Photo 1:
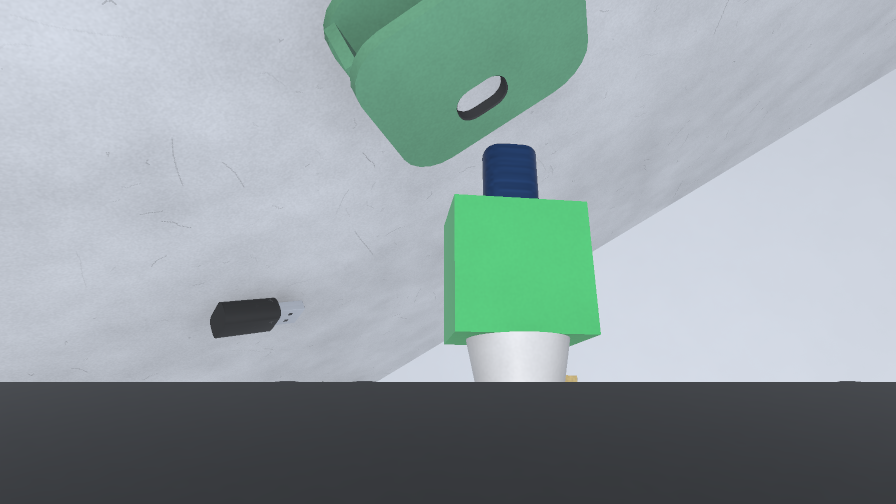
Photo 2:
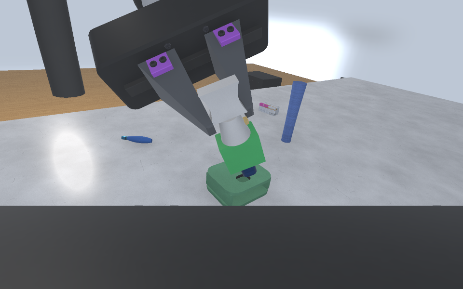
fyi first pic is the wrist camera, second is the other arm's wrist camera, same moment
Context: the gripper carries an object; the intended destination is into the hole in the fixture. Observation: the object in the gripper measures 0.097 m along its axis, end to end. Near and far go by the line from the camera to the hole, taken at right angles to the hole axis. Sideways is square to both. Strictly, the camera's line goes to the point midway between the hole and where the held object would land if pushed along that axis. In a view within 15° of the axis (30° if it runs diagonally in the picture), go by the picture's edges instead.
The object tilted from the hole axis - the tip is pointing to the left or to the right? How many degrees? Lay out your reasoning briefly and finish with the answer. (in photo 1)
Tip at (508, 153)
50 mm back along its center line: (517, 339)
If it were straight, that would be at (616, 310)
The difference has a component of 98.1 px to the left
At about 4.32 px/mm, that's 98.1 / 4.32 = 22.7 mm
Its rear end leans asin(22.7 / 50) = 27° that way, so its tip points to the right
So: right, 27°

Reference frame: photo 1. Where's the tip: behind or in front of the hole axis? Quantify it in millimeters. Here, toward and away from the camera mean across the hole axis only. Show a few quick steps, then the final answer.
Photo 1: tip at (508, 153), hole at (482, 98)
Photo 2: tip at (249, 171), hole at (243, 177)
Let g be the gap along the axis, d the offset away from photo 1's camera, and s the offset to the right in photo 1
s ≈ -2.6 mm
In photo 1 it looks 15.7 mm out along the axis: 0.8 g + 0.61 d + 0.01 s = 15.7
In photo 2 it looks 6.6 mm out along the axis: 0.8 g - 0.36 d + 0.48 s = 6.6
Solving: g = 13.5 mm, d = 8.1 mm
So: behind, 8.1 mm

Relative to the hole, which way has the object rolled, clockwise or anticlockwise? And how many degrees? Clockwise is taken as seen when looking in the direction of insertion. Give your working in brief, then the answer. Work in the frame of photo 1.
Across its tip, its midline runs from (484, 152) to (532, 155)
Matched to the hole, that would run from (484, 157) to (533, 149)
So it's rolled about 25° clockwise
So: clockwise, 25°

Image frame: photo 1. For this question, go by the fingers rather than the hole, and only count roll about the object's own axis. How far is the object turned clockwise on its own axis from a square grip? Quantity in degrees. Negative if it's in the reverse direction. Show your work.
Across its tip, its midline runs from (484, 152) to (532, 155)
Square in the fingers, that would run from (483, 153) to (533, 153)
So it's rolled about 7° clockwise
So: 7

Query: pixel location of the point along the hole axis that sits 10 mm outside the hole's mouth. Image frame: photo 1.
(500, 124)

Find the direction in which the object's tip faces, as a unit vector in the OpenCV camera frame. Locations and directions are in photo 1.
[0.00, -0.94, 0.33]

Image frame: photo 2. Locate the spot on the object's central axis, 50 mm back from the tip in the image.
(235, 135)

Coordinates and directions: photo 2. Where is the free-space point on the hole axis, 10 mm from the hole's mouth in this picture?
(244, 169)

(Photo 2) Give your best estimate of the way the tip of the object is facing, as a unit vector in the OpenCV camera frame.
[0.27, 0.67, 0.69]

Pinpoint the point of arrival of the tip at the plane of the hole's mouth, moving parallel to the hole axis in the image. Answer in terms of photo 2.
(247, 183)

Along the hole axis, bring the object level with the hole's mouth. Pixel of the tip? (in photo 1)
(485, 119)

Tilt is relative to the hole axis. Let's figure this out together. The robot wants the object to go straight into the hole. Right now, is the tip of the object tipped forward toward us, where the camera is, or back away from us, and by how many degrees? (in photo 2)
Back away from us, 20 degrees.

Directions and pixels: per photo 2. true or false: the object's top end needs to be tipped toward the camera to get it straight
false
